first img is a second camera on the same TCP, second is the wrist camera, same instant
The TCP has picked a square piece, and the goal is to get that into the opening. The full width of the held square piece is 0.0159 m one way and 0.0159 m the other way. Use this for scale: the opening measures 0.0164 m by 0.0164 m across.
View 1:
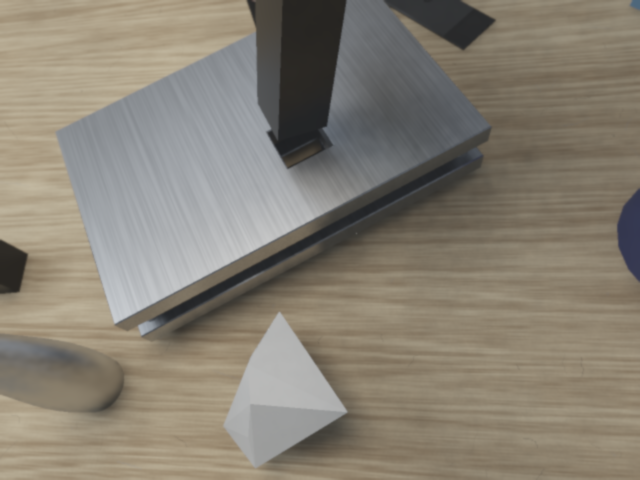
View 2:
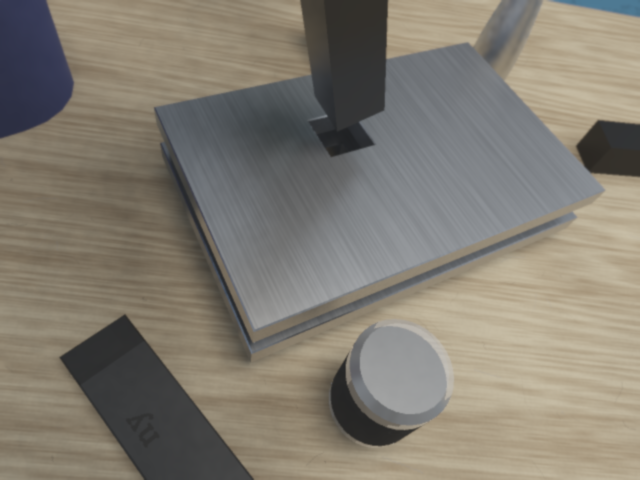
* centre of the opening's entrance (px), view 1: (299, 138)
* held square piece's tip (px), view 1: (291, 114)
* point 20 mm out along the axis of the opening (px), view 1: (286, 97)
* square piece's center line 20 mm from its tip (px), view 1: (295, 60)
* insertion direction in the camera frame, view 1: [0.15, 0.40, 0.91]
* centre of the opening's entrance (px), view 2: (341, 132)
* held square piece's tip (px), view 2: (349, 103)
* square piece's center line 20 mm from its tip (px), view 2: (345, 51)
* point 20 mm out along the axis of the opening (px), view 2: (354, 83)
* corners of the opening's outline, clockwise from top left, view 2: (308, 120), (351, 109), (375, 144), (331, 156)
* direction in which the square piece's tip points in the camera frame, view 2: [0.10, 0.44, 0.89]
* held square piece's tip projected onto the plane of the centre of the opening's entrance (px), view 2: (341, 131)
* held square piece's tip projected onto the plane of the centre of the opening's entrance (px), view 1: (299, 138)

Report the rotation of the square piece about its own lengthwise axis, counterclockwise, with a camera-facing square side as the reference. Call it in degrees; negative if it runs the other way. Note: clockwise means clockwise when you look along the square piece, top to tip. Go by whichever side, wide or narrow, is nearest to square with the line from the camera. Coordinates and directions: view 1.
26

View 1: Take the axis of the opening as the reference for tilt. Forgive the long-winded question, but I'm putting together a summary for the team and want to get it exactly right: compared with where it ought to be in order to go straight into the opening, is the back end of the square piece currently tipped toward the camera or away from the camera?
Away

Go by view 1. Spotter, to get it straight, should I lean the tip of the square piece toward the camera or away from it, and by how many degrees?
Away from the camera, 2°

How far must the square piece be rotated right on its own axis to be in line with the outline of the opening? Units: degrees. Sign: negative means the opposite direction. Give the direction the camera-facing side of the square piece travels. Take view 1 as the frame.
1

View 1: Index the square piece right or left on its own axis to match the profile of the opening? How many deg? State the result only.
1 deg right

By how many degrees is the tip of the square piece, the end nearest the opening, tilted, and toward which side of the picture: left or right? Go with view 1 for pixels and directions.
16° to the left

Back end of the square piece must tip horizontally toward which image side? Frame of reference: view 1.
Left

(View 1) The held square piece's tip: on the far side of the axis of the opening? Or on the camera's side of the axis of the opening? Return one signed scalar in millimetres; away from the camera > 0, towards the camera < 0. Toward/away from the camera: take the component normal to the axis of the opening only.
-0.2

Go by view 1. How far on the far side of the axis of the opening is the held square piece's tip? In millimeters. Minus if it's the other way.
-0.2
